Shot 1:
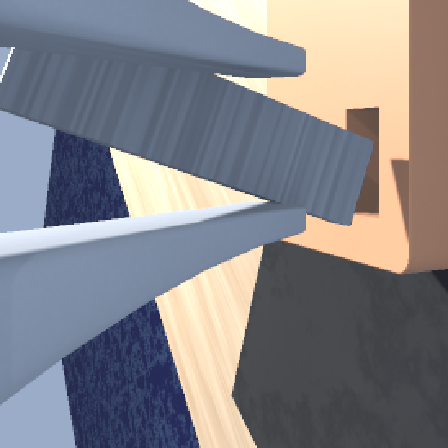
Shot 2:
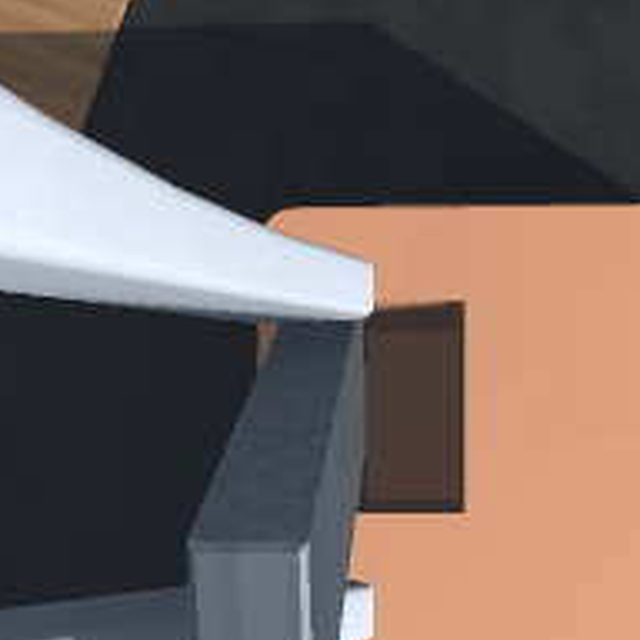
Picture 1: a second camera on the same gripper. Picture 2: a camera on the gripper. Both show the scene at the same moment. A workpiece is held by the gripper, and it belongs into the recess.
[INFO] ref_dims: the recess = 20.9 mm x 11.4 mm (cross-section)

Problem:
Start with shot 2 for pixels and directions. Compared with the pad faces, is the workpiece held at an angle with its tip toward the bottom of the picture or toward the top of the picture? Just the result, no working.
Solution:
up

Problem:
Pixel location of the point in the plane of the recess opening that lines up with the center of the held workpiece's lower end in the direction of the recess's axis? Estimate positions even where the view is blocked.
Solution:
[336, 370]

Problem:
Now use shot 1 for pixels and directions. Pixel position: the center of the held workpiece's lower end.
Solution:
[354, 183]

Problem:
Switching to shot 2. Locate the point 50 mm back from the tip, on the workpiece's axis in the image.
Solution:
[274, 597]

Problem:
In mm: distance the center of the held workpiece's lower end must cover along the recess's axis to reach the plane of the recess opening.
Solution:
6 mm

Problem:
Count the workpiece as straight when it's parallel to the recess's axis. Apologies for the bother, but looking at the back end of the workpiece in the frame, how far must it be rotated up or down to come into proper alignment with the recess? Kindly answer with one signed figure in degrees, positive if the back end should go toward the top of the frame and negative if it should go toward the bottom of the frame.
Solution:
+19°

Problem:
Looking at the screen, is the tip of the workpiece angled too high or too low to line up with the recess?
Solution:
Too high

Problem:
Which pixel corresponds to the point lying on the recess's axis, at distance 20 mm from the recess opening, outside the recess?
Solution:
[400, 399]

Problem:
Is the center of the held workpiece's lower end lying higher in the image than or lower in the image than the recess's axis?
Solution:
higher

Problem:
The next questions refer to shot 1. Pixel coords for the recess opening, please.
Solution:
[362, 161]

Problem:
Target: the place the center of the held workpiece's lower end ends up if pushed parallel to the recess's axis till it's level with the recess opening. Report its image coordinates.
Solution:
[383, 182]

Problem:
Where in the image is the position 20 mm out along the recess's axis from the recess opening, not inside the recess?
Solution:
[269, 163]

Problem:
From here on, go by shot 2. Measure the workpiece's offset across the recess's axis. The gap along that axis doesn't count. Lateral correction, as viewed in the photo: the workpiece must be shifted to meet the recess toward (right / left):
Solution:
Right

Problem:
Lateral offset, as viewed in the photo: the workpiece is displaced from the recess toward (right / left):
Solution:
Left

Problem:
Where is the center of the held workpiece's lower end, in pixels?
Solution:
[331, 366]

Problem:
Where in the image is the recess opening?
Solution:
[406, 407]

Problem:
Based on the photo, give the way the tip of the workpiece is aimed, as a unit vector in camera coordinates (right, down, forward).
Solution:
[0.05, -0.33, 0.94]

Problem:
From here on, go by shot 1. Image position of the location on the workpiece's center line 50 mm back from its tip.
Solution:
[83, 80]

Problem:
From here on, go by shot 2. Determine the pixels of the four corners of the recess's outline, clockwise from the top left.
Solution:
[348, 301], [464, 300], [464, 513], [348, 513]
